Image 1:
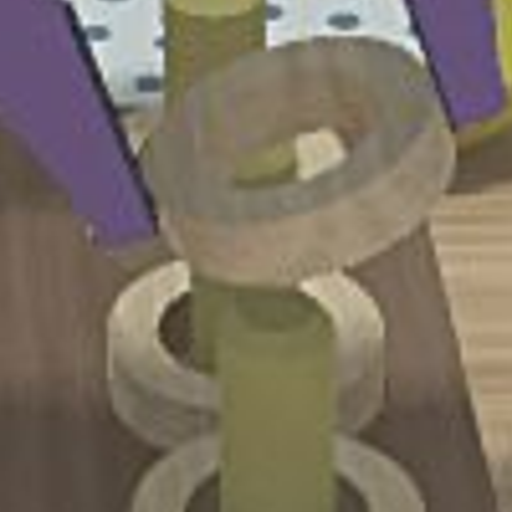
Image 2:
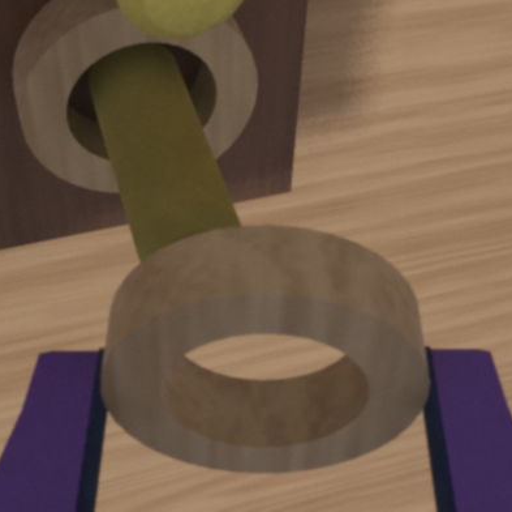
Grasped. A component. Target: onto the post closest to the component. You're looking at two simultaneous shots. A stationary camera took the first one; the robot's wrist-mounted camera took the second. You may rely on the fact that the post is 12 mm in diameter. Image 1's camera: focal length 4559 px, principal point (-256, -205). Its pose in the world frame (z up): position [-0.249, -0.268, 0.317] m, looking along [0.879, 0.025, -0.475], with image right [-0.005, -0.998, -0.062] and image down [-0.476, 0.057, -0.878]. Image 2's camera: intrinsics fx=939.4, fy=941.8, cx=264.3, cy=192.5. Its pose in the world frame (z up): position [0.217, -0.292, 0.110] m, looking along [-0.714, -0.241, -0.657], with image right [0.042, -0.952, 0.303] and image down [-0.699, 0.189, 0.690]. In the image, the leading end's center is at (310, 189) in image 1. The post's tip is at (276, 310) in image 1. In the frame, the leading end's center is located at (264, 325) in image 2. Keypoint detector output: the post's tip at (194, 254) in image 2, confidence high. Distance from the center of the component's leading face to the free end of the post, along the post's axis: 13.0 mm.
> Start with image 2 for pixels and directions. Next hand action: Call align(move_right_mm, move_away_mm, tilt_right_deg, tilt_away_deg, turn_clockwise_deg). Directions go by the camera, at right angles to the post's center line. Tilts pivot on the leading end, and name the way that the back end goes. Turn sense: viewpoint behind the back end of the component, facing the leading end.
align(-4.3, 1.6, 17, 4, 0)
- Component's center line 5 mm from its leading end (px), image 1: (295, 150)
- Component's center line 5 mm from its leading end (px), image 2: (264, 368)
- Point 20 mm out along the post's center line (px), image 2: (247, 407)
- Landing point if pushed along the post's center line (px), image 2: (228, 232)
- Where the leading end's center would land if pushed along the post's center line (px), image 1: (310, 294)

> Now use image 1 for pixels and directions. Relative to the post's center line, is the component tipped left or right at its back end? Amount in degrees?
Left, 17°

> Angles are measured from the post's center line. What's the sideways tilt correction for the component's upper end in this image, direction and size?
Right, 17°
